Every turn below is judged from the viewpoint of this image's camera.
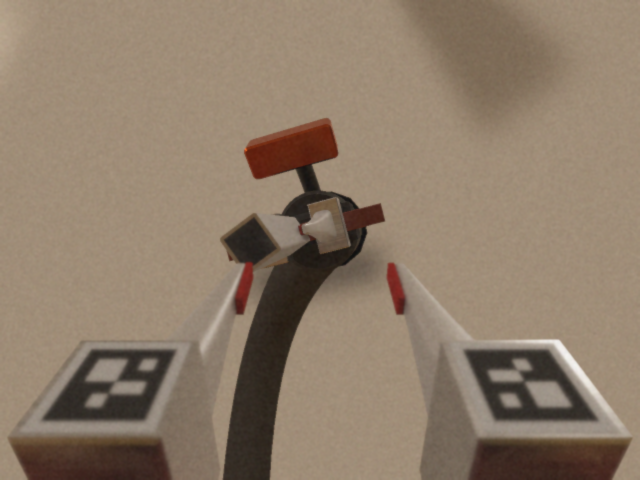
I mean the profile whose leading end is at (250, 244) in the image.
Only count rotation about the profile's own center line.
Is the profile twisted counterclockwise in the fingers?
Yes

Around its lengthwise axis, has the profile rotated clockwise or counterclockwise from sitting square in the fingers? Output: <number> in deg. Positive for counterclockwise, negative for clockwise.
22
